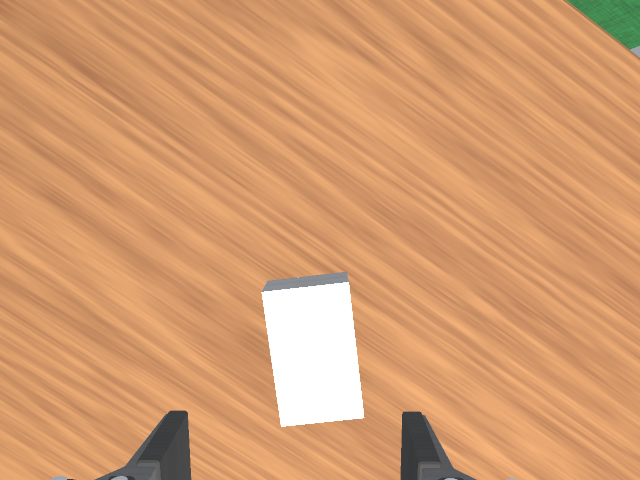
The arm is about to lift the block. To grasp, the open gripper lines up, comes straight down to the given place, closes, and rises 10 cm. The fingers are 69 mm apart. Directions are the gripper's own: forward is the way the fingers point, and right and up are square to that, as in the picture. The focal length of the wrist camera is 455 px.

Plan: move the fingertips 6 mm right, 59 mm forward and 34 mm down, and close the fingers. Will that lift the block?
No.

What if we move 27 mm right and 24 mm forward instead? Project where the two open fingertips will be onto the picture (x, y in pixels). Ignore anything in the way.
[280, 408] and [462, 408]

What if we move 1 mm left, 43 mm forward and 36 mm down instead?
[221, 462] and [381, 463]

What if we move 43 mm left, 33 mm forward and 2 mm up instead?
[107, 391] and [279, 391]
